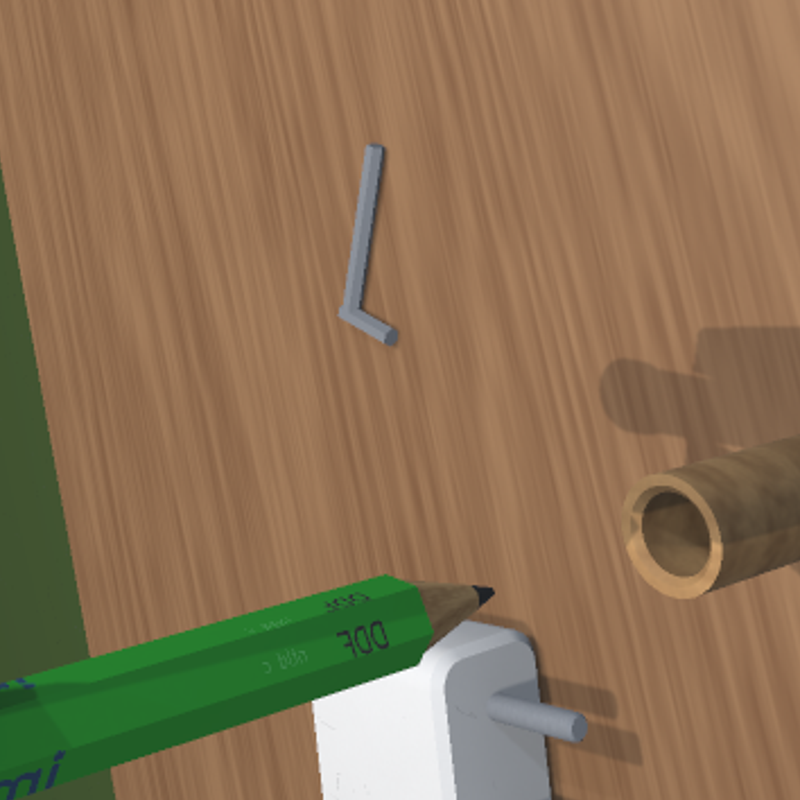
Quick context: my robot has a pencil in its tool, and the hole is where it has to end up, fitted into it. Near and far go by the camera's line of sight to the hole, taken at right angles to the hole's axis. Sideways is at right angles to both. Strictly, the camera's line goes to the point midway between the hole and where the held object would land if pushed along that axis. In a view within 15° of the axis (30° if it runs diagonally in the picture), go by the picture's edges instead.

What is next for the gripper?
It's lined up and straight, so push it straight in.
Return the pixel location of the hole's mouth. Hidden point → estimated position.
x=670, y=536
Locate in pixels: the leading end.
x=491, y=591
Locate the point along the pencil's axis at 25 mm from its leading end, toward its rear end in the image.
x=287, y=654
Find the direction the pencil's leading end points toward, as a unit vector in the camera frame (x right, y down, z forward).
[0.82, -0.08, 0.56]
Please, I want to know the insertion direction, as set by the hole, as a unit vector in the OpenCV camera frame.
[0.82, -0.08, 0.57]
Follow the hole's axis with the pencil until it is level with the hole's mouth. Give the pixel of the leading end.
x=670, y=536
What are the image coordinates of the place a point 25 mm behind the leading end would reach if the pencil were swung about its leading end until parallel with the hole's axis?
x=287, y=654
